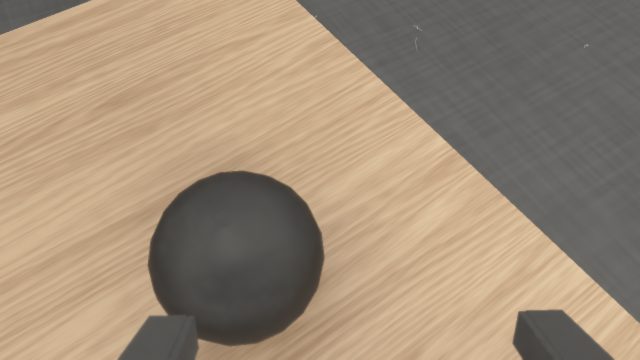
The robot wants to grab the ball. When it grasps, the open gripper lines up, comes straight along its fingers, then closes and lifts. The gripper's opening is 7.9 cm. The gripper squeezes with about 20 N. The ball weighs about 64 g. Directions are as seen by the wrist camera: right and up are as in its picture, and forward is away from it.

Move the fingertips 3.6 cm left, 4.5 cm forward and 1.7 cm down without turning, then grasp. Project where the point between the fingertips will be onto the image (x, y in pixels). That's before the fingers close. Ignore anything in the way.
(246, 331)

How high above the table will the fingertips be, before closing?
1.2 cm

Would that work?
No.
